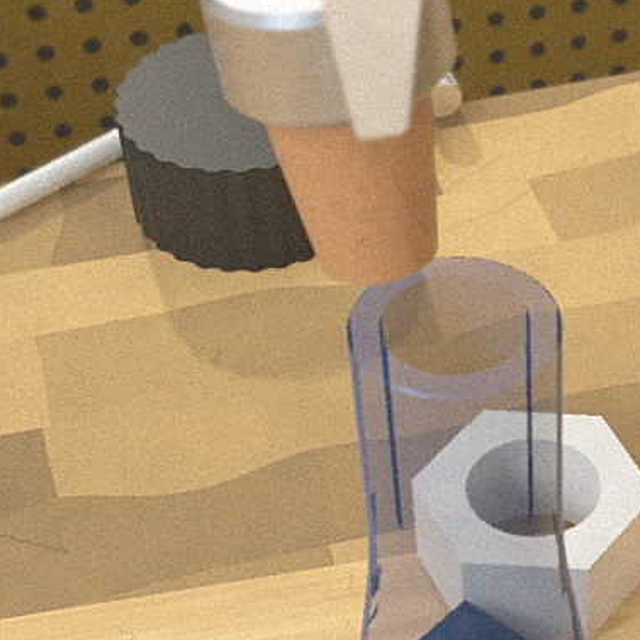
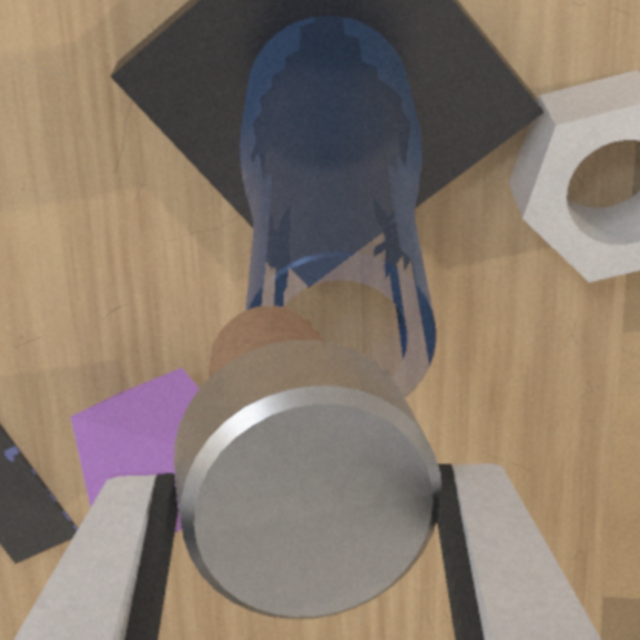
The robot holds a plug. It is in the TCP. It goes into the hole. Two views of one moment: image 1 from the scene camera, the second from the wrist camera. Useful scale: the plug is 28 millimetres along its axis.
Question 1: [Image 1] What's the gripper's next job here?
Swing the plug's tail end 6° to the right and 9° nearer to the camera, pivoting on its tip. Shift the plug 6.8 mm to the right and 8.3 mm further from the camera. Then slide it straight in.
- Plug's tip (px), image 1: (379, 252)
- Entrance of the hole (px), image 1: (454, 323)
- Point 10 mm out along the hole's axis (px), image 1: (450, 246)
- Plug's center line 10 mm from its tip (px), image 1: (358, 157)
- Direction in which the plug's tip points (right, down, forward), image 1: [0.11, 0.76, 0.64]
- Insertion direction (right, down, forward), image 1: [-0.01, 0.67, 0.74]
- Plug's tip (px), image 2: (266, 358)
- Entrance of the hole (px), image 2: (339, 340)
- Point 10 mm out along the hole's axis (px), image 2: (341, 388)
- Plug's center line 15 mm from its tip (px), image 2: (289, 430)
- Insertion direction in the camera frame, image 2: [0.01, -0.39, 0.92]
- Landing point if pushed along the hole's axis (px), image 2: (271, 281)
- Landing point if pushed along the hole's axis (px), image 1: (390, 382)

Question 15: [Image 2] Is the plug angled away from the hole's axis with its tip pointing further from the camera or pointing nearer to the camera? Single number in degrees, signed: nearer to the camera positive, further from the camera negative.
-6

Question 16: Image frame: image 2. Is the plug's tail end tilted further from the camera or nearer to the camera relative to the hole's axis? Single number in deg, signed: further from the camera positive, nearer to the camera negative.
-6

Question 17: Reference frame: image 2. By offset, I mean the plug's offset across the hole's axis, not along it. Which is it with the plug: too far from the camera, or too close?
Too close to the camera, 7.4 mm.

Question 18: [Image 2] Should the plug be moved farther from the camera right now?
Yes
